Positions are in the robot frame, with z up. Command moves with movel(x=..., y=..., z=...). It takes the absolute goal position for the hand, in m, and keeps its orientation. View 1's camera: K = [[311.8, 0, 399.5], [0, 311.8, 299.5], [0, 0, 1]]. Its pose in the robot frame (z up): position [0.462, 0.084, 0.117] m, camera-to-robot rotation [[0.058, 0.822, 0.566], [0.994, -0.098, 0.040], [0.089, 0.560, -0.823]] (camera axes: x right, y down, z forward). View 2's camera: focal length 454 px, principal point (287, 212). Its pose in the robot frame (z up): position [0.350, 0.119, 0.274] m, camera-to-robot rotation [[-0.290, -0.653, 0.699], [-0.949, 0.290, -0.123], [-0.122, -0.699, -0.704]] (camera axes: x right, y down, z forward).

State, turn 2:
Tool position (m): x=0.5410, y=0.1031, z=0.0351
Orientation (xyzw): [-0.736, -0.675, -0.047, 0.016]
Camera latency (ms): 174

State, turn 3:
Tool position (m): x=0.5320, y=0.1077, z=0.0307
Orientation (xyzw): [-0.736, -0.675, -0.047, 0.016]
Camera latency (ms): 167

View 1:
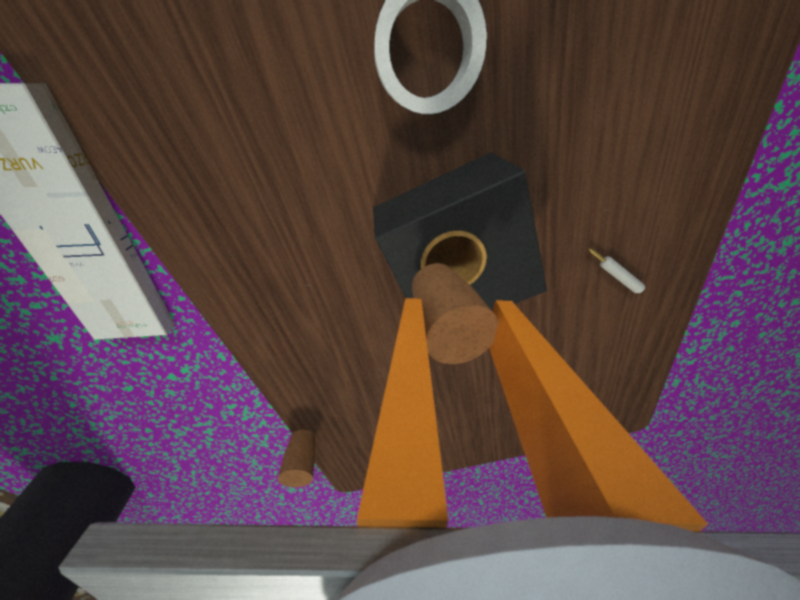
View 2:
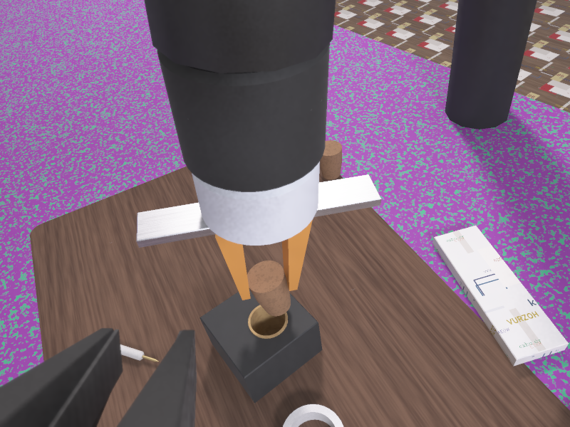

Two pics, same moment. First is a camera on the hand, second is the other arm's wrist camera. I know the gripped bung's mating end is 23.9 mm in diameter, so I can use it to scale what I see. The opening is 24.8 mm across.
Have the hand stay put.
movel(x=0.5320, y=0.1077, z=0.0307)
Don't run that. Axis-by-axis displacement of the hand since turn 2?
x=-0.0090, y=0.0046, z=-0.0044
